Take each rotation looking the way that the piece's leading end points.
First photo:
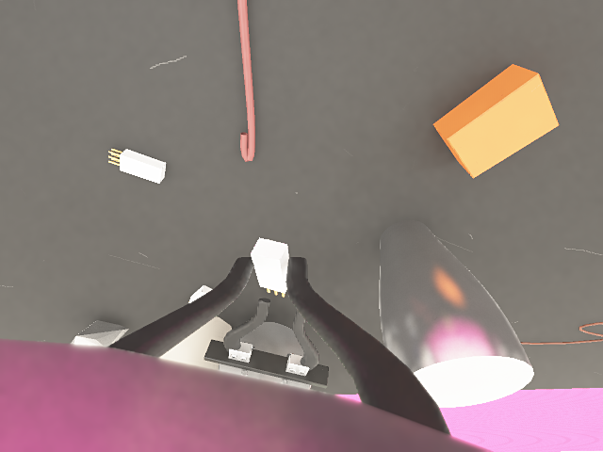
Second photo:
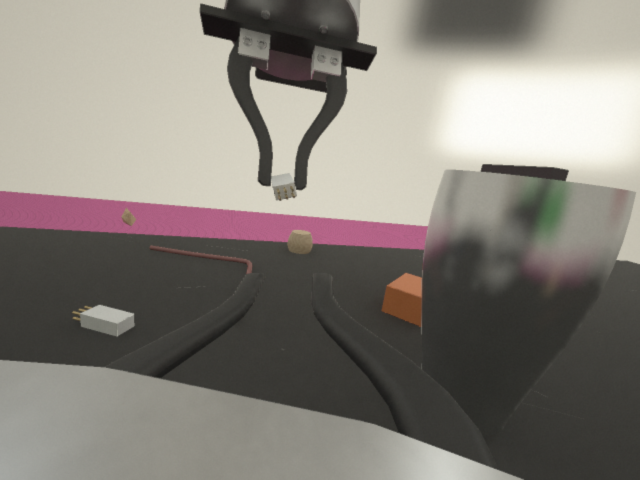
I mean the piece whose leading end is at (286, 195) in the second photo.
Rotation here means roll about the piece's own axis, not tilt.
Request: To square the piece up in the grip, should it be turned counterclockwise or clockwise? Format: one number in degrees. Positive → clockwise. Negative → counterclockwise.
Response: -17.9
